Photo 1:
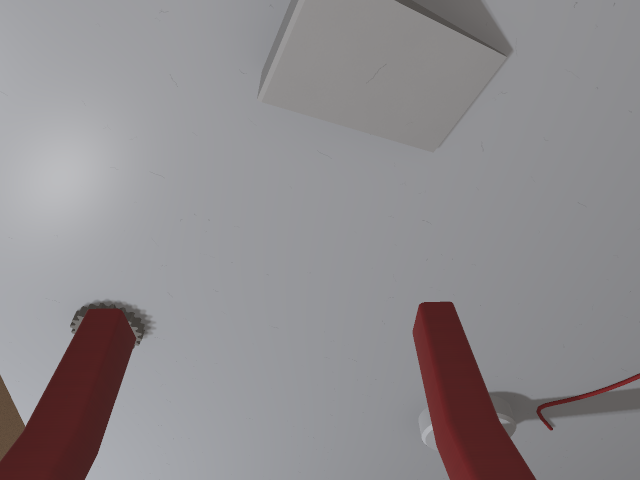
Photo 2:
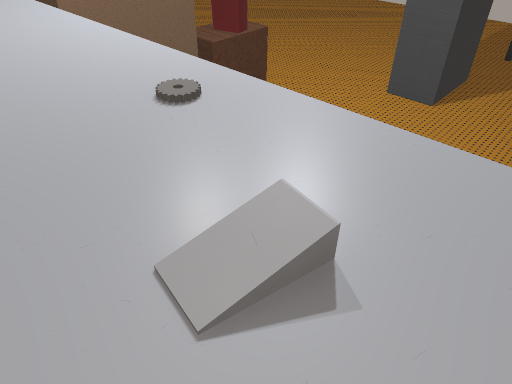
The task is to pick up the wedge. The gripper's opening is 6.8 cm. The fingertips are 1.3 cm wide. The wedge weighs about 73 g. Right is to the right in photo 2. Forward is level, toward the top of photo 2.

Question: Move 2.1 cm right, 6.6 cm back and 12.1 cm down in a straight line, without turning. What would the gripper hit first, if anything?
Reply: The wedge
